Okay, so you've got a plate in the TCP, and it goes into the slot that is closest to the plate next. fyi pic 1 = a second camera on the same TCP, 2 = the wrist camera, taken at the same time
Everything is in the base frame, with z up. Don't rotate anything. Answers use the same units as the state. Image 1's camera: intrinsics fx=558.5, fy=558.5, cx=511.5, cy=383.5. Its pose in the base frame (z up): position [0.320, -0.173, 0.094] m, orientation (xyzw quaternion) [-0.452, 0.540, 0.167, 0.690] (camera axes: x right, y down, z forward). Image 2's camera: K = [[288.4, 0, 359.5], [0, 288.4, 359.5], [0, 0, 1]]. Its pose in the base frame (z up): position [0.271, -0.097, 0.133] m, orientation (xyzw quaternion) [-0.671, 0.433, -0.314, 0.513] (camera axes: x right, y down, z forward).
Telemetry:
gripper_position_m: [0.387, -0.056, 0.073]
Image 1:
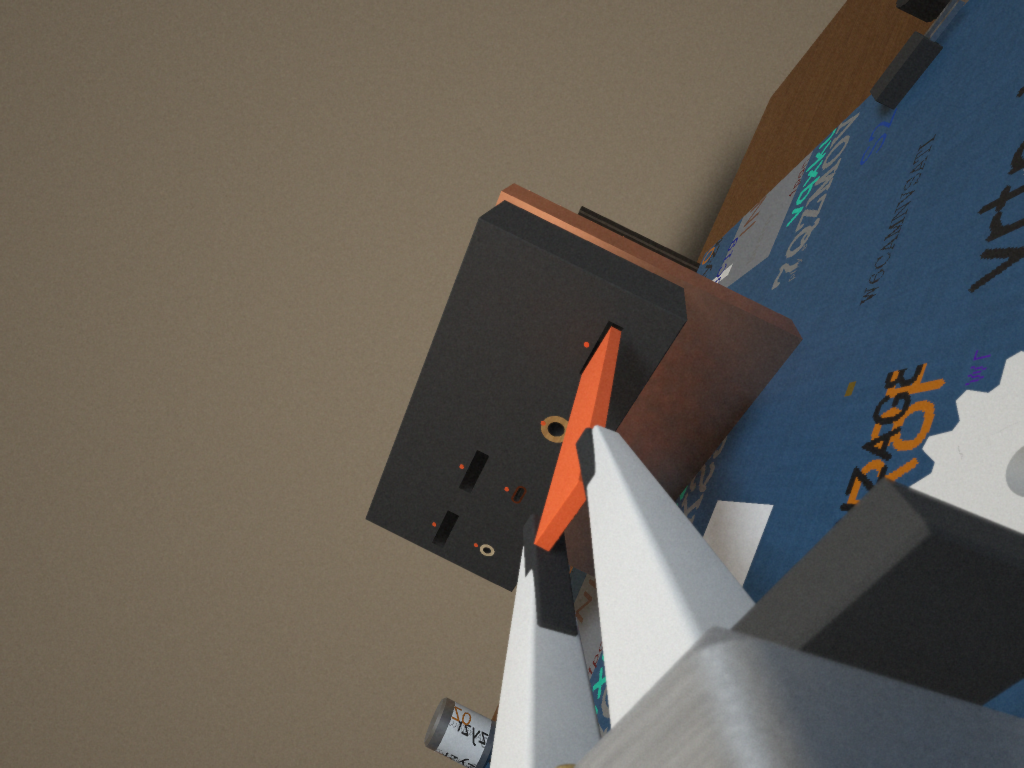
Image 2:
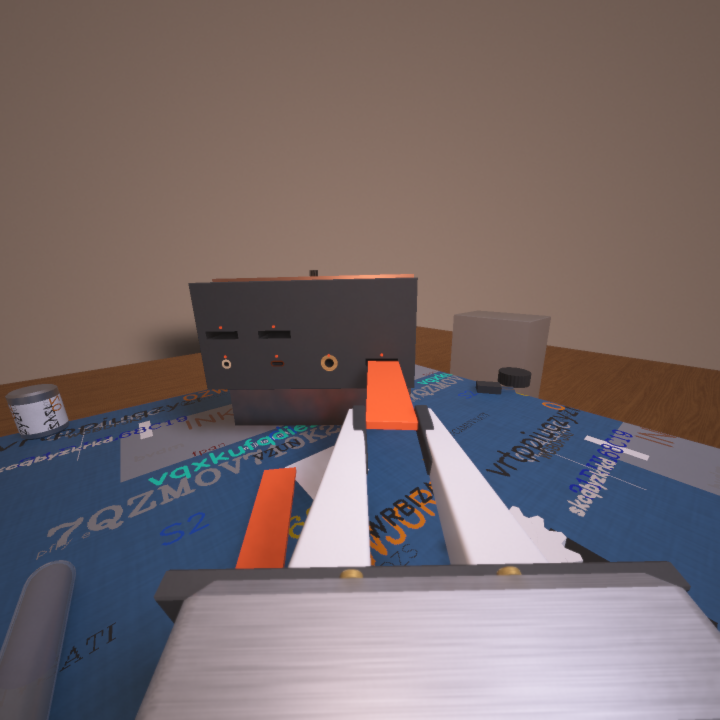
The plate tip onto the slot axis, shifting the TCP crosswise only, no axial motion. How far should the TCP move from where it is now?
[0.000, 0.001, 0.000]
